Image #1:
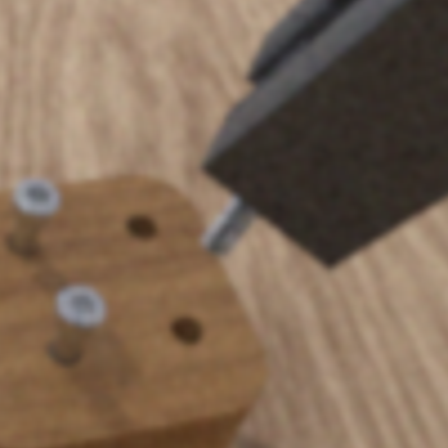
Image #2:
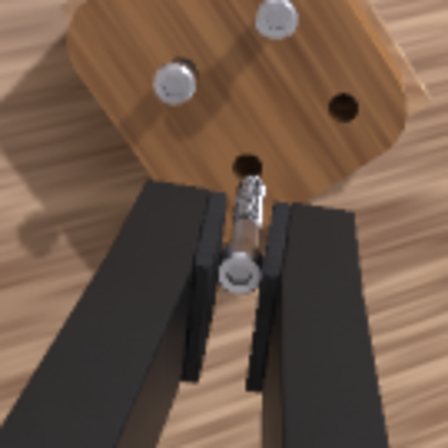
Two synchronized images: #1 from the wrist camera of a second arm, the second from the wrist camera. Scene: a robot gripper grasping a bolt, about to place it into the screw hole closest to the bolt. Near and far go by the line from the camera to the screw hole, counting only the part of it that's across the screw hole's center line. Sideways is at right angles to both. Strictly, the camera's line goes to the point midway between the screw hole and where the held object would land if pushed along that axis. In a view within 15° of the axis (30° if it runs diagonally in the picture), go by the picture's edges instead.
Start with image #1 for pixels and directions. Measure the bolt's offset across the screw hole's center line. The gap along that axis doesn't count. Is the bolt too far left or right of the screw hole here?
left
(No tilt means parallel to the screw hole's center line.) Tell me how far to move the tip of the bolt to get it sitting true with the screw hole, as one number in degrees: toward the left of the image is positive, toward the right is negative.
-8.3°
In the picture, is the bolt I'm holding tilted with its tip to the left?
Yes
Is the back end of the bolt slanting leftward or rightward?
It slants rightward.
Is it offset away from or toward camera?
Away
